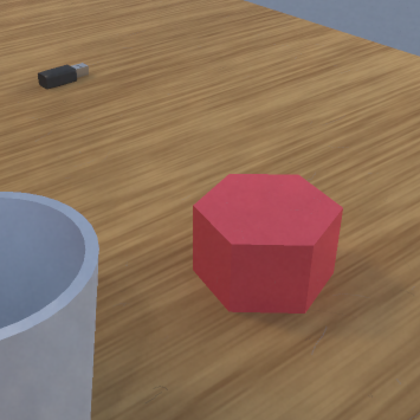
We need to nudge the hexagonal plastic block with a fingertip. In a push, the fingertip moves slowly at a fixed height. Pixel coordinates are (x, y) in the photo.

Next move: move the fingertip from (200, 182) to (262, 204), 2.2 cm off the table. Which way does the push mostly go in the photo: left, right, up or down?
right

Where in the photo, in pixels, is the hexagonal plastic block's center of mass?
(265, 240)

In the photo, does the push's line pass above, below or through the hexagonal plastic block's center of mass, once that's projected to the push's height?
Above it

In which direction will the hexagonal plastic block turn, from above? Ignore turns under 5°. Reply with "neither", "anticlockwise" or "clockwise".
clockwise
